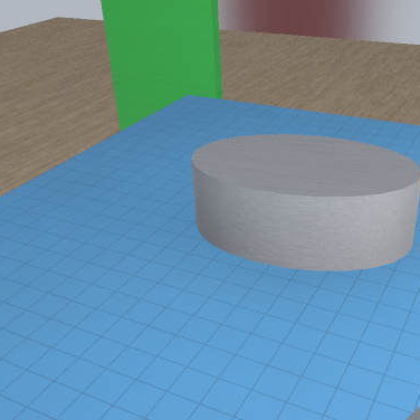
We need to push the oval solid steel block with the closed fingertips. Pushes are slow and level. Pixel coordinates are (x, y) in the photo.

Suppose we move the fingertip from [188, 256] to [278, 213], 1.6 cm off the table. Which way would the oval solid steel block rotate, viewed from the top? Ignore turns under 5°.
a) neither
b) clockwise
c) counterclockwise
a
